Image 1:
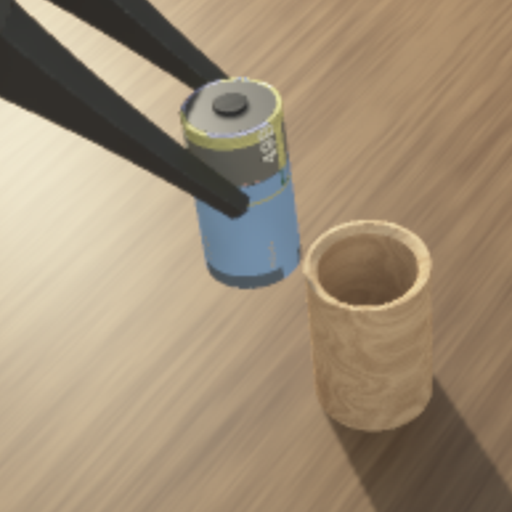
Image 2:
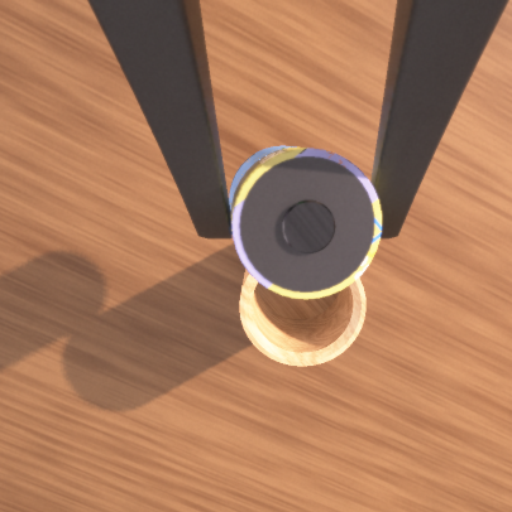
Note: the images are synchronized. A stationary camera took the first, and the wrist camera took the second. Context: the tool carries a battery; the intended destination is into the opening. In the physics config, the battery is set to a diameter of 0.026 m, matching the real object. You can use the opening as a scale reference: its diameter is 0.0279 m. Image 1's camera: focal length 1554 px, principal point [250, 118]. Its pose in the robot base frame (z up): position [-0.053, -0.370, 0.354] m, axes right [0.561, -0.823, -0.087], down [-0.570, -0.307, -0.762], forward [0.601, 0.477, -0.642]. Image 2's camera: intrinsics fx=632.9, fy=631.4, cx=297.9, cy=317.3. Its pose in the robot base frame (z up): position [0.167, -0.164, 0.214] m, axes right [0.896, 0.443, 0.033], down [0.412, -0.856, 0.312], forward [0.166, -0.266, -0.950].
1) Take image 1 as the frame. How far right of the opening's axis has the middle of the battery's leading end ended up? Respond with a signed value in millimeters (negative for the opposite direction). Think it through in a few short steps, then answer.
Tip at [253, 257], opening at [367, 264]
Gap along the axis ≈ 6.4 mm
Pushed straight in, it lands at [255, 274]
Its miss has a component of 111.9 px left
Scale that way ≈ 3.68 px/mm
Offset = 111.9 / 3.68 = 30.4 mm
Final answer: -30.4
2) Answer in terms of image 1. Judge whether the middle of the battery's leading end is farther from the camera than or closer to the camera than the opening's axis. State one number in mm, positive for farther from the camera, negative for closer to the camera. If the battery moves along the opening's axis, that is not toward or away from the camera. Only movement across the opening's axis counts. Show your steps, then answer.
Image 1: tip at [253, 257], opening at [367, 264]
Image 2: tip at [281, 200], opening at [303, 307]
Let g be the gap along the axis, d the offset away from image 1's camera, and s the offset to the right in image 1
s ≈ -30.4 mm
In image 1 it looks 3.2 mm out along the axis: 0.7 g + 0.71 d + 0.04 s = 3.2
In image 2 it looks -1.6 mm across the axis (right is positive): 1.0 d + 0.04 s = -1.6
Solving: g = 6.7 mm, d = -0.4 mm
Final answer: -0.4
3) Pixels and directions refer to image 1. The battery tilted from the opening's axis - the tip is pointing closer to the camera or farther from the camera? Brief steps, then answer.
Tip at [253, 257]
50 mm back along its center line: [230, 106]
If it were straight, that would be at [236, 116]
The difference has a component of 11.3 px farther from the camera
At about 2.55 px/mm, that's 11.3 / 2.55 = 4.4 mm
Its back end leans asin(4.4 / 50) = 5° that way, so its tip points closer to the camera
Final answer: Closer
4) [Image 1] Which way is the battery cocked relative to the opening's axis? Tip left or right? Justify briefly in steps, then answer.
Tip at [253, 257]
50 mm back along its center line: [230, 106]
If it were straight, that would be at [236, 116]
The difference has a component of 5.7 px left
At about 3.99 px/mm, that's 5.7 / 3.99 = 1.4 mm
Its back end leans asin(1.4 / 50) = 2° that way, so its tip points right
Final answer: Right
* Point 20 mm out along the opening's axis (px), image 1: [364, 210]
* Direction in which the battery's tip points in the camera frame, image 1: [0.12, 0.81, 0.57]
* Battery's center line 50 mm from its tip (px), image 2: [308, 226]
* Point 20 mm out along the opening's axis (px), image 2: [306, 332]
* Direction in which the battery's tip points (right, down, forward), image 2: [-0.11, -0.27, 0.96]
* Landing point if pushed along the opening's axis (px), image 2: [281, 196]
